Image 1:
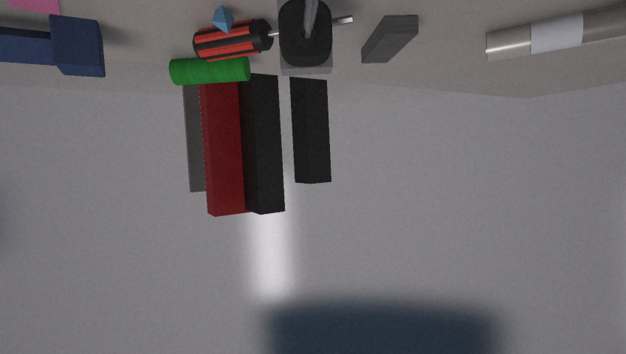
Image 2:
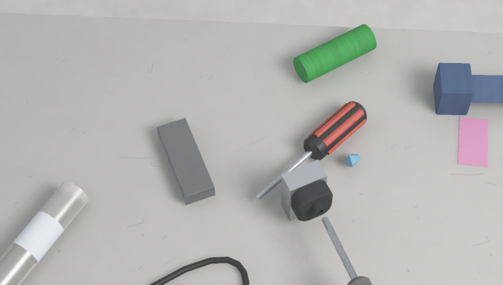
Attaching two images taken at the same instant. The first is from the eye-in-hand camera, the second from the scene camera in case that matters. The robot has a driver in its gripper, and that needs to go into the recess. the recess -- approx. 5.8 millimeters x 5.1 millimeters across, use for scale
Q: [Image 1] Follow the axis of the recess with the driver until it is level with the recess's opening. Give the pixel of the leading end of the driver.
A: [306, 38]
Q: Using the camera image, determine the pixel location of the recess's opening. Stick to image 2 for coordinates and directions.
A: [320, 212]
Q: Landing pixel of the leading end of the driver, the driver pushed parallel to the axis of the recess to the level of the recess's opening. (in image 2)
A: [319, 210]
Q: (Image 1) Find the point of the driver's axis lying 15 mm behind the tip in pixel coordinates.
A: [309, 20]
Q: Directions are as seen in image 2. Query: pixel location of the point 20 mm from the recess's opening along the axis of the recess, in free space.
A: [332, 233]
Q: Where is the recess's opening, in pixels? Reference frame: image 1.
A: [306, 33]
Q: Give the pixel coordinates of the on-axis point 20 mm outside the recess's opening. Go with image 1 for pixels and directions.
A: [306, 16]
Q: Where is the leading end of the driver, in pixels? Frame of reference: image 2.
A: [324, 218]
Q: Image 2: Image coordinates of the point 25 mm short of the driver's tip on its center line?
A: [338, 246]
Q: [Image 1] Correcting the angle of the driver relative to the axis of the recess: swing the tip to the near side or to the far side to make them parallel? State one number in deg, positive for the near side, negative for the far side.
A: 0
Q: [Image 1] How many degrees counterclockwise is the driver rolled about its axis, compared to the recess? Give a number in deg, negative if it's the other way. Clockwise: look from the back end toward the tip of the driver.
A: 0
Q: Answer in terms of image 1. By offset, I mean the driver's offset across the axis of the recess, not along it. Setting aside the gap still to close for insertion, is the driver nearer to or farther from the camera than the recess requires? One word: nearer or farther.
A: nearer
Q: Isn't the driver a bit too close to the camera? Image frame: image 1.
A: Yes
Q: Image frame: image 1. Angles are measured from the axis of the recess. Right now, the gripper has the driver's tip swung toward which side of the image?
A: Left
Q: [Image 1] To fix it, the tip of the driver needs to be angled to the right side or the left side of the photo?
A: It needs to be angled to the right side.
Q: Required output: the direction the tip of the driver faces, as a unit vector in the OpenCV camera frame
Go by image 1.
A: [-0.08, -0.05, 1.00]
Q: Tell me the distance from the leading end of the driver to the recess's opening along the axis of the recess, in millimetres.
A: 7.1 mm
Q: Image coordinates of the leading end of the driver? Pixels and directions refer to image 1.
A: [307, 33]
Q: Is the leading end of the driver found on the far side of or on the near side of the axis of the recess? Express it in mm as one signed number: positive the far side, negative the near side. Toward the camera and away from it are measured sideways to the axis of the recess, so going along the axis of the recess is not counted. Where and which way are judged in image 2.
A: -2.7
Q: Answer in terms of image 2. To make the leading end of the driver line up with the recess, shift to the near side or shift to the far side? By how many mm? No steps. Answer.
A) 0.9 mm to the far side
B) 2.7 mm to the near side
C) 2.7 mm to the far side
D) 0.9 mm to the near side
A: C
